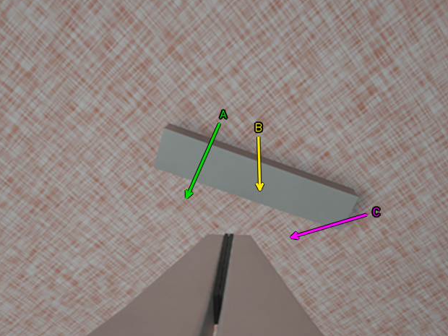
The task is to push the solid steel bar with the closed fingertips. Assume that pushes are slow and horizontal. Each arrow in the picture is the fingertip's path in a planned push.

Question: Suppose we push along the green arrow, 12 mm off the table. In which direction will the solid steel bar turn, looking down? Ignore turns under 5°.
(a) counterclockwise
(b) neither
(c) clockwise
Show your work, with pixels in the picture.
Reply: The push goes from (219, 124) to (186, 197).
In the picture, it goes mostly down.
The center of mass is at (257, 178).
The push's line passes left of the center of mass.
Pushing down, left of the center of mass, turns it counterclockwise.
Answer: a
